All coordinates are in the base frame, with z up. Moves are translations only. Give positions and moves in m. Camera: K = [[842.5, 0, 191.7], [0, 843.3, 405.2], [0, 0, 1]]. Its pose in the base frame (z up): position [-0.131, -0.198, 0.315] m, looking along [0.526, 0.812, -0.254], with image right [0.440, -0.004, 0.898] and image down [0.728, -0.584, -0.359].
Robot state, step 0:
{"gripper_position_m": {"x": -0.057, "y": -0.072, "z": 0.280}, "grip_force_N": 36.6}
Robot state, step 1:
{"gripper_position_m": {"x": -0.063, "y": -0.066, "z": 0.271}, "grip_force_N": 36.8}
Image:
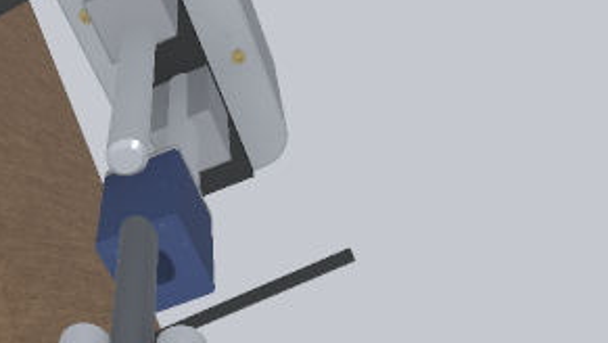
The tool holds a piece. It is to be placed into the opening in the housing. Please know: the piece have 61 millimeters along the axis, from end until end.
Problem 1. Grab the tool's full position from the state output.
{"x": -0.063, "y": -0.066, "z": 0.271}
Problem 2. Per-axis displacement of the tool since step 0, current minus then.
{"x": -0.006, "y": 0.006, "z": -0.009}
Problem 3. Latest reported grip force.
36.8 N
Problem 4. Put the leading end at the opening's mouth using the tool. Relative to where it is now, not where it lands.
{"x": 0.013, "y": 0.010, "z": -0.003}
